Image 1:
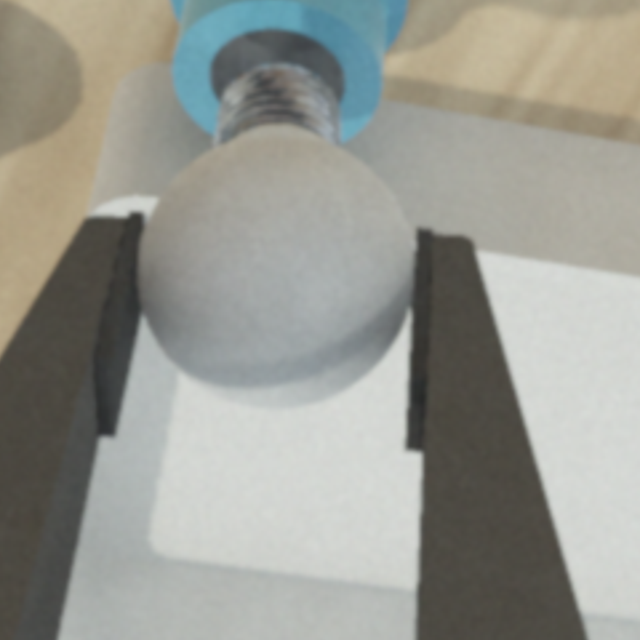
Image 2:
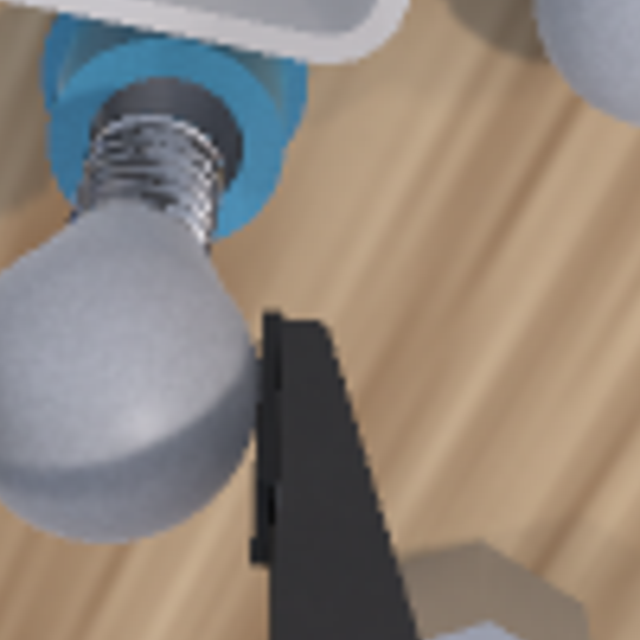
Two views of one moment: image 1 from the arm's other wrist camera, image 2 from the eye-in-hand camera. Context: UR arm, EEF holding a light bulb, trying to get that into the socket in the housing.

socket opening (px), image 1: [277, 80]
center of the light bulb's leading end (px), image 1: [278, 114]
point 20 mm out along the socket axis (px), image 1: [258, 227]
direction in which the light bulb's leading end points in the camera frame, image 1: [-0.11, -0.53, 0.84]
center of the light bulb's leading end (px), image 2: [156, 164]
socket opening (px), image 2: [165, 146]
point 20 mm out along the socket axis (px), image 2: [149, 266]
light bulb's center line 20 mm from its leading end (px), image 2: [118, 331]
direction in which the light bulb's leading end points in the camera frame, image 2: [0.06, -0.67, 0.74]
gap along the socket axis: 4 mm
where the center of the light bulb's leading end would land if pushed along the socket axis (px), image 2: [160, 141]
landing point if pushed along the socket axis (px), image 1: [282, 84]

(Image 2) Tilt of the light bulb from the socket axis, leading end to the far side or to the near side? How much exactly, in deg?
13° to the near side

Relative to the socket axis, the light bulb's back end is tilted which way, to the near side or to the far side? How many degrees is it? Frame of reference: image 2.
13° to the far side

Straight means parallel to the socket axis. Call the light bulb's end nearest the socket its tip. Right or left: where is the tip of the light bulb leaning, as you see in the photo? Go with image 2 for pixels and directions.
right
